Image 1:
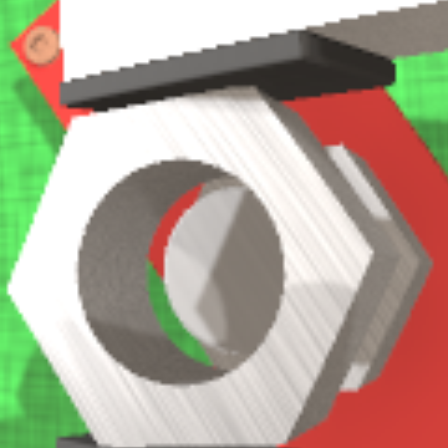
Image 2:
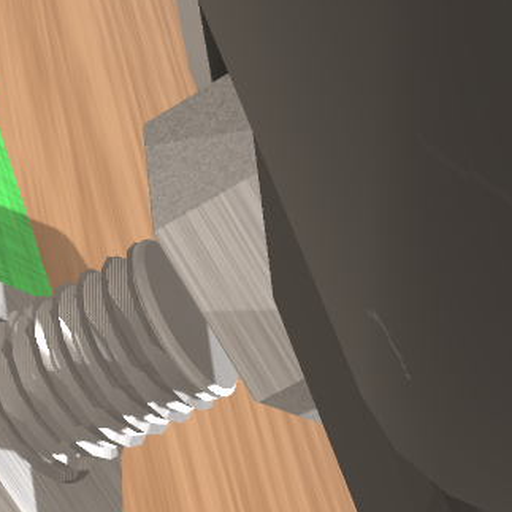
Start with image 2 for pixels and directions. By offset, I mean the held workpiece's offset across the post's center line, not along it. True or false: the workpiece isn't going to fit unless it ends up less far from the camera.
False
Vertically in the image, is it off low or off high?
High
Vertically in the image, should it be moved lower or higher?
Lower
